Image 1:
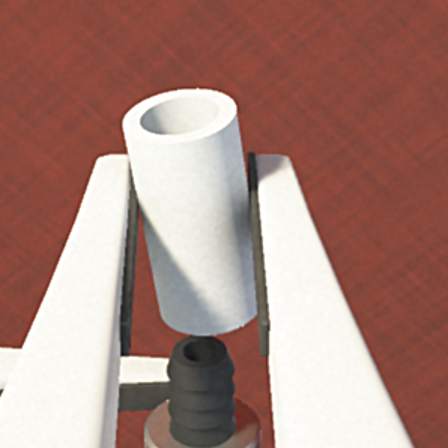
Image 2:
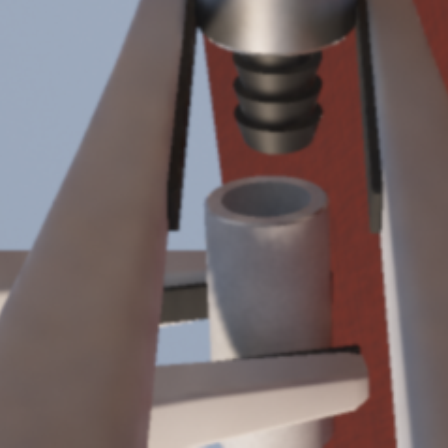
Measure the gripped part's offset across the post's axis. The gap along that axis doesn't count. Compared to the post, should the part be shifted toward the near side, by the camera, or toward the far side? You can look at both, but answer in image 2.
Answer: Toward the near side, 2 mm.
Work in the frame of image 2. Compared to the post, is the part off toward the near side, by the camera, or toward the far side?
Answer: Toward the far side, 2 mm.
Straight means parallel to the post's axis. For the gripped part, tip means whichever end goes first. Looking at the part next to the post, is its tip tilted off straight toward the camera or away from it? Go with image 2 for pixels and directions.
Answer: Its tip is tilted off away from the camera.
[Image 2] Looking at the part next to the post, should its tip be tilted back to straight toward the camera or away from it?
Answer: Its tip should be tilted back toward the camera.
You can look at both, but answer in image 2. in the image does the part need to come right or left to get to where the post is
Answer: right
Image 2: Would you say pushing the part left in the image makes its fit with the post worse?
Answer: Yes
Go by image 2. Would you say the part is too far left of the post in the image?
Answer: Yes
